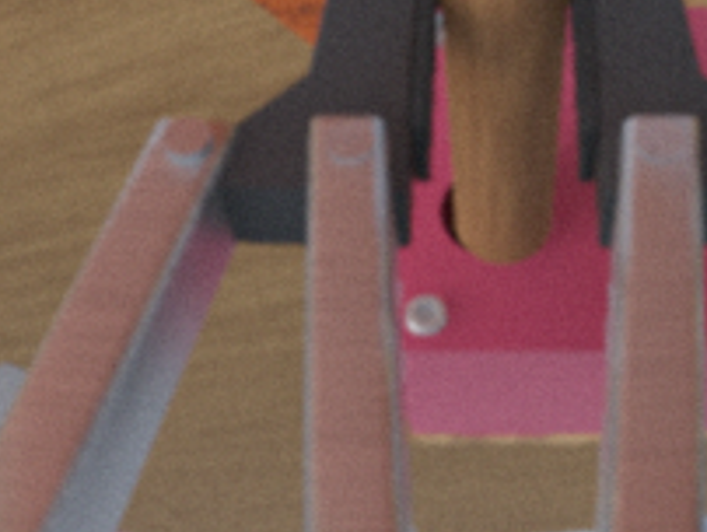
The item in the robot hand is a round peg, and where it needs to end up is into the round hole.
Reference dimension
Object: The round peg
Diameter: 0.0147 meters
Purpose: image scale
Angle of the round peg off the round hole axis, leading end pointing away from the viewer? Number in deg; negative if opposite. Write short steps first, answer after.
If it were straight, the round peg would be seen about 24° from end-on
It's seen about 24° from end-on
Its rear end leans 24 - 24 = 0°
Final answer: 0
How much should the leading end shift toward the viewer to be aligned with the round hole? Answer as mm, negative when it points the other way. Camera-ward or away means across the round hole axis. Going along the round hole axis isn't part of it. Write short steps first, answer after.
Leading end at (504, 221), round hole at (487, 211)
Gap along the axis ≈ 0.2 mm
Pushed straight in, it lands at (504, 221)
Its miss has a component of 11.0 px toward the viewer
Scale that way ≈ 5.79 px/mm
Offset = 11.0 / 5.79 = 1.9 mm
Final answer: -1.9
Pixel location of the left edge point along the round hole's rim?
(439, 211)
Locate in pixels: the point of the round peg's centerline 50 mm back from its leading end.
(504, 48)
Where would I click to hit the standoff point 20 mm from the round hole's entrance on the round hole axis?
(485, 152)
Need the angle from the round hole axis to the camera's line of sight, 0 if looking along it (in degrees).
25°
